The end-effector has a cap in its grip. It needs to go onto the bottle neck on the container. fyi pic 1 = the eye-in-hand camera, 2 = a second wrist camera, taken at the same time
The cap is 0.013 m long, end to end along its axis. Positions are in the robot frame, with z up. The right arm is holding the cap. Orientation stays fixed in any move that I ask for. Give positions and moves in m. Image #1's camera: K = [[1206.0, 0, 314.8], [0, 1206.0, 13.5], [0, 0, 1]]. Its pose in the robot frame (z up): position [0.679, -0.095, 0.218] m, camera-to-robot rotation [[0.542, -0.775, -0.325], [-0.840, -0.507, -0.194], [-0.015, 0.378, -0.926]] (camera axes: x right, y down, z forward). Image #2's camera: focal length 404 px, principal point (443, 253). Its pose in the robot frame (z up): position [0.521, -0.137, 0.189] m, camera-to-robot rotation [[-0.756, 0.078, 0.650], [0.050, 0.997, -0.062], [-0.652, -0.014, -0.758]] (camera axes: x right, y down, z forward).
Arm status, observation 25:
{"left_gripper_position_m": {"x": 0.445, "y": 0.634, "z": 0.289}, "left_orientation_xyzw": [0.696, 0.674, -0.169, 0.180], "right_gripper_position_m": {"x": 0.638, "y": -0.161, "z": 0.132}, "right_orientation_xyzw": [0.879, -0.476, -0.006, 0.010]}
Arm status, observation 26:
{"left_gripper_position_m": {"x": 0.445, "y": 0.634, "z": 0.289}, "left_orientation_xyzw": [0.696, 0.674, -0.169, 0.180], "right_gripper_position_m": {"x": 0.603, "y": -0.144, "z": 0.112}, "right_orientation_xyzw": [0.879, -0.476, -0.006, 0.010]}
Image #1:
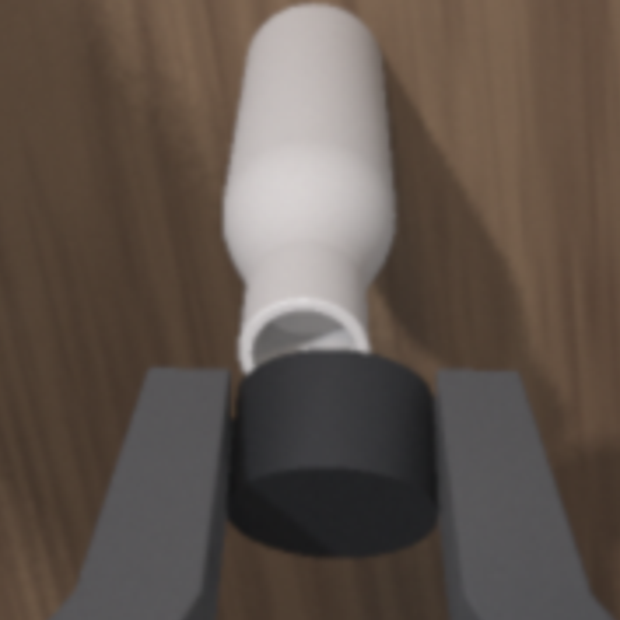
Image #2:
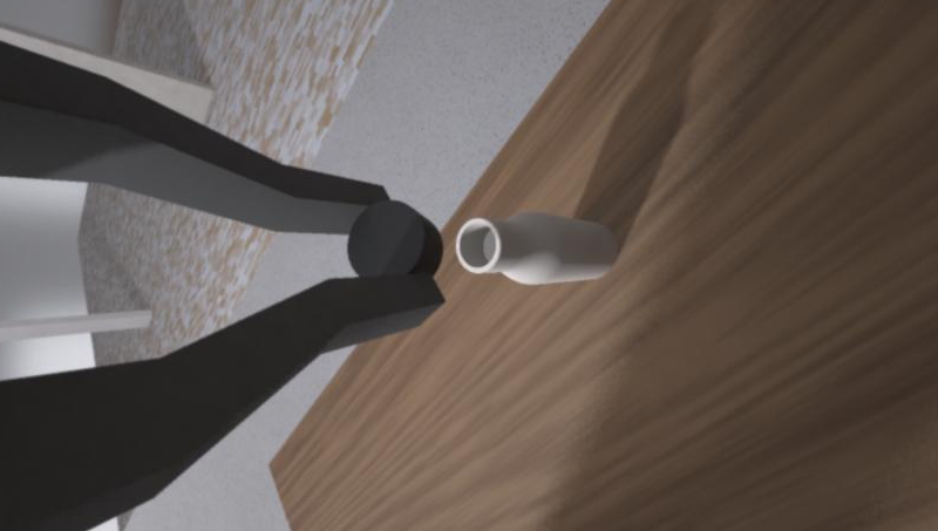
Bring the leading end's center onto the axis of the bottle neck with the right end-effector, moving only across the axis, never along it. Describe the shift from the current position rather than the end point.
{"x": -0.010, "y": -0.002, "z": 0.000}
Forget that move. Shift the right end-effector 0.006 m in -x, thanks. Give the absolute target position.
{"x": 0.597, "y": -0.144, "z": 0.112}
